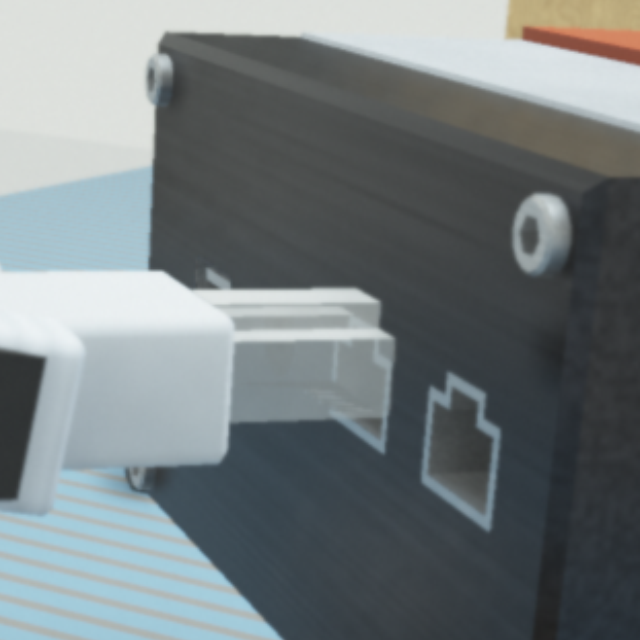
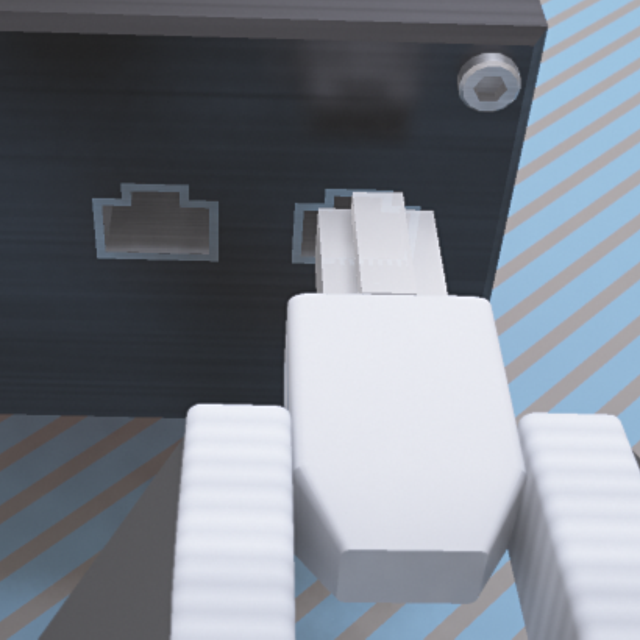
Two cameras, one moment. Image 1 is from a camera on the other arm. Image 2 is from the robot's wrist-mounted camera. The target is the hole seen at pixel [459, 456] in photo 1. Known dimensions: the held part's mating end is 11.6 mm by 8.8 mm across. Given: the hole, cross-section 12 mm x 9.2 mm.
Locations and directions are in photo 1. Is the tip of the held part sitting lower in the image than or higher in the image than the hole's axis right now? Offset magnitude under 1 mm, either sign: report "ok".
higher
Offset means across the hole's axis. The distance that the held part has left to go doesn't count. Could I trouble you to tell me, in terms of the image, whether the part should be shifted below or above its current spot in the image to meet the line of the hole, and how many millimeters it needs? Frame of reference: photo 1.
Below, 8.6 mm
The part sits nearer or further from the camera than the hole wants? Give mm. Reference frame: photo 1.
Nearer, 3.2 mm.
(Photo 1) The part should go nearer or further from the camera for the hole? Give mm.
Further, 3.2 mm.
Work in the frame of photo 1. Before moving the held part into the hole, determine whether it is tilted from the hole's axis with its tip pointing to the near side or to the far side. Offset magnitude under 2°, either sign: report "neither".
neither
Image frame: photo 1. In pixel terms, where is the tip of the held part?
(365, 360)
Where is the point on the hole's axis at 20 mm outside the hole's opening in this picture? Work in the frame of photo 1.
(244, 467)
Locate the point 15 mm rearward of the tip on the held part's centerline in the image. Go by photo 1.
(195, 364)
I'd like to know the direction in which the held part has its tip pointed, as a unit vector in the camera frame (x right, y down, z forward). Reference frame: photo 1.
[0.93, -0.05, 0.37]
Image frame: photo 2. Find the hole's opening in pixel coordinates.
(354, 235)
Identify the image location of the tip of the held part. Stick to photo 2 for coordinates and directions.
(372, 232)
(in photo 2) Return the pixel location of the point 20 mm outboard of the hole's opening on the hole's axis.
(365, 364)
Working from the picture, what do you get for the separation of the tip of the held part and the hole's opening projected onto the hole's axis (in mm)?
10.0
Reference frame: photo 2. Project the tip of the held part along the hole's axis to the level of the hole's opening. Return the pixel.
(366, 172)
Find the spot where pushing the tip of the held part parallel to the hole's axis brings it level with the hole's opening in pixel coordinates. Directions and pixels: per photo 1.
(472, 357)
